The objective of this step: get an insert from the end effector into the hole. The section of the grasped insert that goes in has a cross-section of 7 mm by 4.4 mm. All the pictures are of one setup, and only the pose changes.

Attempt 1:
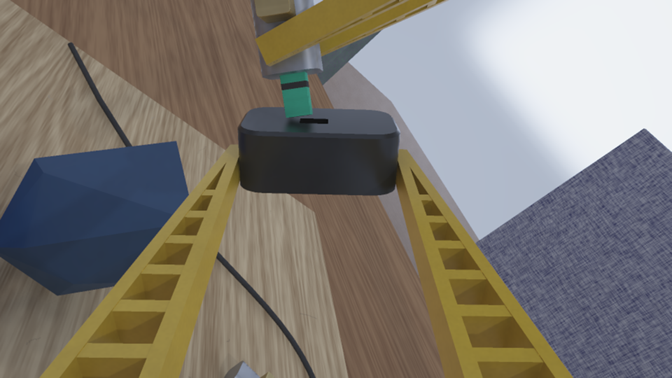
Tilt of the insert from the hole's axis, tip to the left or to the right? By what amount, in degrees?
9.0° right
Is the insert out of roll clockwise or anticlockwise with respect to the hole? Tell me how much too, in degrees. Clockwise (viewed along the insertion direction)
6.3° clockwise
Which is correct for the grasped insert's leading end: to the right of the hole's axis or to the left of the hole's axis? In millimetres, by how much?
4 mm left
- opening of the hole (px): (314, 121)
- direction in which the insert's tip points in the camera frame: [0.14, 0.98, 0.14]

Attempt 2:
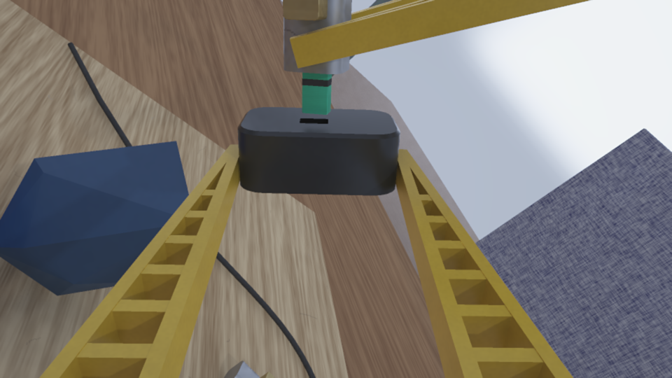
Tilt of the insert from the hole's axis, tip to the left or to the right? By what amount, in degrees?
0.2° right
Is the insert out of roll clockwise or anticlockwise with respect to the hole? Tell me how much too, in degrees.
14.1° clockwise
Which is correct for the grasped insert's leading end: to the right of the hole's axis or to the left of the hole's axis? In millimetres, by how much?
1 mm right
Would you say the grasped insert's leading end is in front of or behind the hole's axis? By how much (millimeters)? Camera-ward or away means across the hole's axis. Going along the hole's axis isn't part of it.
2 mm in front
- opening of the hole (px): (314, 121)
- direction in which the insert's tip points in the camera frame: [-0.03, 0.93, 0.36]

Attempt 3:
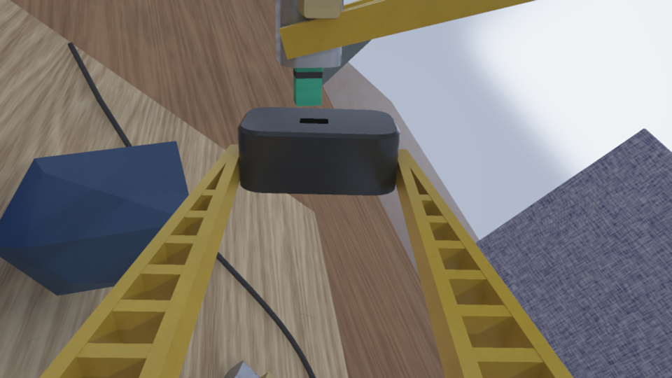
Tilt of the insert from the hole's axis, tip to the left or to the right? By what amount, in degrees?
0.1° left
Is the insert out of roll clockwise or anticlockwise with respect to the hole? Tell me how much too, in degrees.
12.6° anticlockwise
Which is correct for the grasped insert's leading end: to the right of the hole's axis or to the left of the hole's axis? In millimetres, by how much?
2 mm left
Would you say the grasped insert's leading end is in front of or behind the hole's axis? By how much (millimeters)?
1 mm in front
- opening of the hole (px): (314, 121)
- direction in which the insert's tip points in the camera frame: [-0.04, 0.89, 0.45]

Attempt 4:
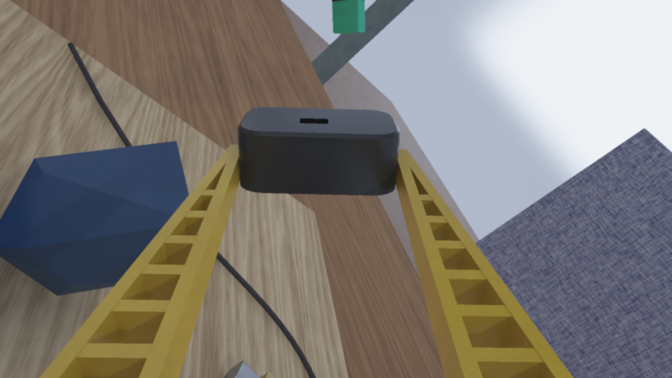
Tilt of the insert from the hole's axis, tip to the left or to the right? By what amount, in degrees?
3.8° right
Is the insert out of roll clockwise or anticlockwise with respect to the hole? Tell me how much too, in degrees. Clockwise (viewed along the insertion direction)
27.4° clockwise
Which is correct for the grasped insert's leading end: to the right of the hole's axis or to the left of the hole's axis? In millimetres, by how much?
8 mm right
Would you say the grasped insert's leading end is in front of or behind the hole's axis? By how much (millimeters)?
4 mm in front
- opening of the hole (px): (314, 121)
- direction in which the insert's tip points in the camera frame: [0.03, 0.97, 0.25]

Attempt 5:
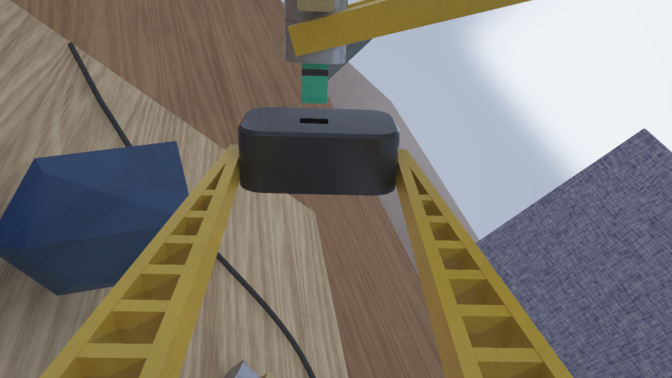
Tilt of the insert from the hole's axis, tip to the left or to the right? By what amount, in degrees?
0.0°
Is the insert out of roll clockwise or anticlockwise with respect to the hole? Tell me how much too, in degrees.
0.0°
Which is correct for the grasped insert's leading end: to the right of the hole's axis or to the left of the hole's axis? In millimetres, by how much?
0 mm
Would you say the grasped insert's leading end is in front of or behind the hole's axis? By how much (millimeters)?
0 mm
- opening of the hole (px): (314, 121)
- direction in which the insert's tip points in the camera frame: [-0.04, 0.92, 0.40]

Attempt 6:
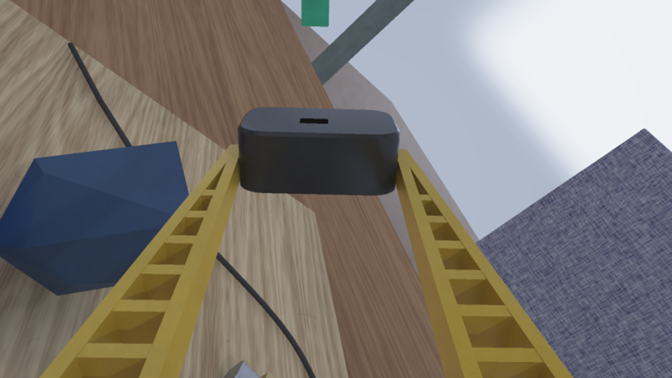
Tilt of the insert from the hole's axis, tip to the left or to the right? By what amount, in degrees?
0.1° right
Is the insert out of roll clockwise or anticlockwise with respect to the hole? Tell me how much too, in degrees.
0.0°
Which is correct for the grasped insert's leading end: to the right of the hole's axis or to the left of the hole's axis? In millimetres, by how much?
0 mm
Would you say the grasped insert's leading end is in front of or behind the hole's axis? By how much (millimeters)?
0 mm
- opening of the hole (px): (314, 121)
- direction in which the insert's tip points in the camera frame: [-0.04, 0.91, 0.40]

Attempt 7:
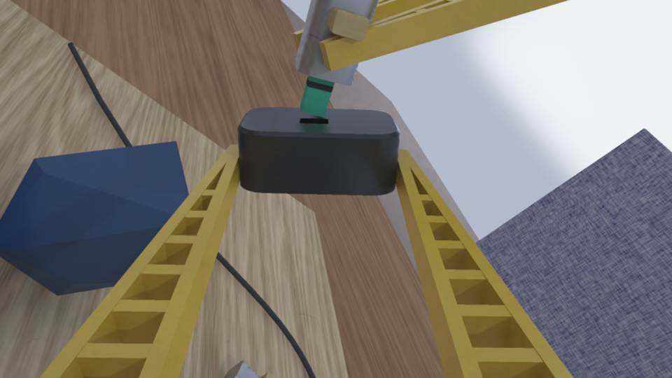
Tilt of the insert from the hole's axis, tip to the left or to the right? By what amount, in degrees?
14.6° left
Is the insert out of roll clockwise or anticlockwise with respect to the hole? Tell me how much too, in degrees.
9.0° anticlockwise
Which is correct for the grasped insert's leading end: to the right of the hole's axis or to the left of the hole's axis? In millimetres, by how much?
1 mm left
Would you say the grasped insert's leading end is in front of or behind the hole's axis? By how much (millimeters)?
5 mm behind
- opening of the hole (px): (314, 121)
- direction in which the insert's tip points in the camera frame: [-0.29, 0.88, 0.38]

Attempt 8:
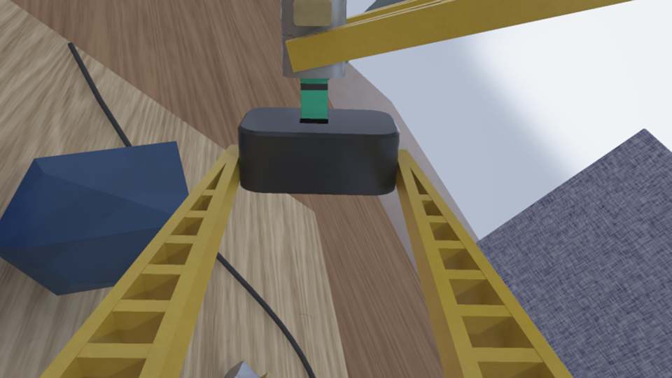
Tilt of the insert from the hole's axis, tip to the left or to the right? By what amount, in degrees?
1.4° right
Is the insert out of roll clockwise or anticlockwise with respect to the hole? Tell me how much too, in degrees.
0.0°
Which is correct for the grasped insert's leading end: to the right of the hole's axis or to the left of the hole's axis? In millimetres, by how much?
0 mm
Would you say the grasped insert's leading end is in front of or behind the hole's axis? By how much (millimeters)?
5 mm in front
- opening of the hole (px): (314, 121)
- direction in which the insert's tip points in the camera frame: [-0.01, 0.92, 0.40]
